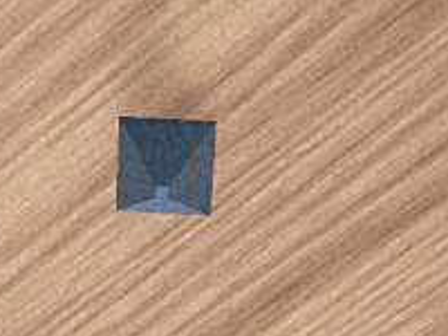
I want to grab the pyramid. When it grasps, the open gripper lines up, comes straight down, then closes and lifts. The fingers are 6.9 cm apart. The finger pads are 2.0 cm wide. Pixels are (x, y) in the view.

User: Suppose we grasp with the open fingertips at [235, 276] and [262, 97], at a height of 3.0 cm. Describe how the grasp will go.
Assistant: The fingers miss it, and close on air.
